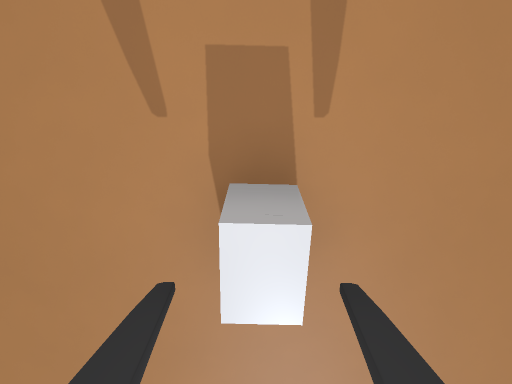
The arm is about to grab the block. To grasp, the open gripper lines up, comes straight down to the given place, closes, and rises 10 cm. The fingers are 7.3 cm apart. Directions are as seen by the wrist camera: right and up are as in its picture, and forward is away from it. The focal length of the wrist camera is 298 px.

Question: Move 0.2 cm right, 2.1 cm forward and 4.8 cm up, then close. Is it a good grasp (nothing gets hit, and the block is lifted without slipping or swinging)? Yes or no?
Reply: No

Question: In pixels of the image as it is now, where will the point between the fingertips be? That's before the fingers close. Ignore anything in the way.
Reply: (261, 179)

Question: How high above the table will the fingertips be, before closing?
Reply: 1.4 cm
